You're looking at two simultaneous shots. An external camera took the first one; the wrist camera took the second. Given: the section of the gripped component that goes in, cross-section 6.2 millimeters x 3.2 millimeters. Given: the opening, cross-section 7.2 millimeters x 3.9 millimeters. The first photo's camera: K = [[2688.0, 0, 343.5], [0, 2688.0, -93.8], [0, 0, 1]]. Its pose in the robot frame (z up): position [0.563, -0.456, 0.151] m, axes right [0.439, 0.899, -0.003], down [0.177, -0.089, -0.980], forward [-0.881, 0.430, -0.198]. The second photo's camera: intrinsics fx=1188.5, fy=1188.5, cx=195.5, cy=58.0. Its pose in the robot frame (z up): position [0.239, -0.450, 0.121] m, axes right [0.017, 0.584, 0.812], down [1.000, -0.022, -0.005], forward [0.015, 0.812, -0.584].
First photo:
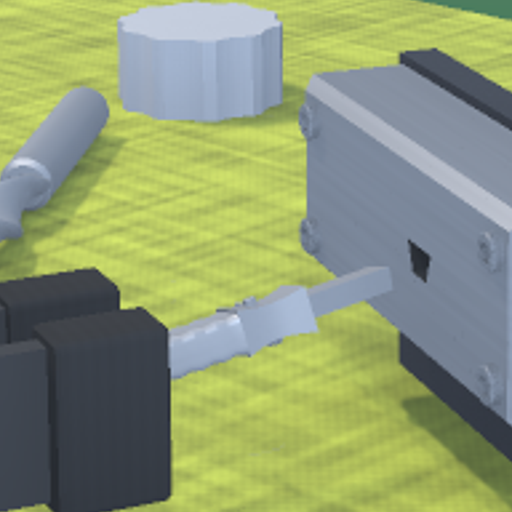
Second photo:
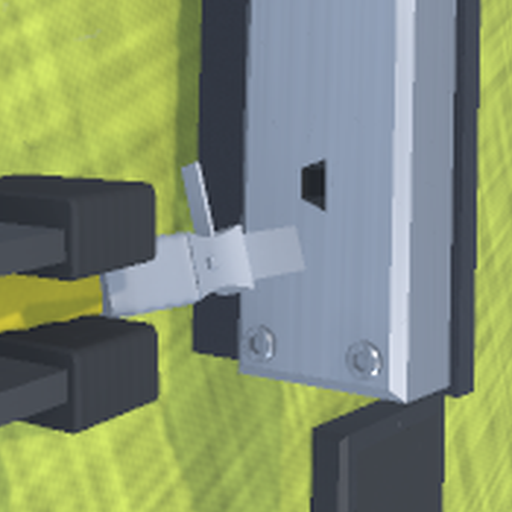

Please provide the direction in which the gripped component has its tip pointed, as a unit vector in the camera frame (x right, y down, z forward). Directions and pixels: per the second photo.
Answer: [0.73, -0.01, 0.69]
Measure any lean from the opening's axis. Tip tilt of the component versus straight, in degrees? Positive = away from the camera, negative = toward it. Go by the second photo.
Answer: -11°
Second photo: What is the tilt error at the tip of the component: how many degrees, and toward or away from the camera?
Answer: 11° toward the camera
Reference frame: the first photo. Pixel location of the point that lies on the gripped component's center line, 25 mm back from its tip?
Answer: [208, 341]
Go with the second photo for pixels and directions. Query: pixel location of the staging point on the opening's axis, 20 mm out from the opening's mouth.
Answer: [238, 188]
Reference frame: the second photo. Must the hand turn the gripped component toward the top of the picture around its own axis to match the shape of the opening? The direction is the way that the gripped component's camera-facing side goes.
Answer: No
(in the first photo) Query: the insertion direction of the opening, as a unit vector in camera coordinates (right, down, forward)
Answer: [0.93, -0.08, 0.36]
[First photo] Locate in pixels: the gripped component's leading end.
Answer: [384, 277]
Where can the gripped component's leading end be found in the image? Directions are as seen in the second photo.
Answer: [292, 249]
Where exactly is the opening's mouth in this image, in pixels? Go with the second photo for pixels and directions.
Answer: [313, 184]
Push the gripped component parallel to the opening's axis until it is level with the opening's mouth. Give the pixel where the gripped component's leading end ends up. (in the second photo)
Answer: [323, 245]
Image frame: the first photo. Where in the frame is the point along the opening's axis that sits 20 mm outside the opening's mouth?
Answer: [278, 281]
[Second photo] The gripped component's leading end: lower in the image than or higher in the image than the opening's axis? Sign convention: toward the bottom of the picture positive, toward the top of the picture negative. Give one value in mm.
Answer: 9
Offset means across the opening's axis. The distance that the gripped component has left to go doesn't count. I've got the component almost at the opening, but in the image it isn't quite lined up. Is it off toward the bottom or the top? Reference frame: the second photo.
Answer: bottom
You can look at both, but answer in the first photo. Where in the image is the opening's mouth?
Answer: [419, 262]
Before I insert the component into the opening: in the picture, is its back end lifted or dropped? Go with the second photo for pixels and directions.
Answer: Dropped
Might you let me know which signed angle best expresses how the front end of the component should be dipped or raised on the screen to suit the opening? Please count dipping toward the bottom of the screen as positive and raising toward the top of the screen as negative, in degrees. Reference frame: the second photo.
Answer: +2°
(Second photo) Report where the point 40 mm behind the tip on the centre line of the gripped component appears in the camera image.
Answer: [64, 289]
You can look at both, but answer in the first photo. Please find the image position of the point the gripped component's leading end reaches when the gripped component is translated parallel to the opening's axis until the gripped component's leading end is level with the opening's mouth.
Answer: [445, 269]
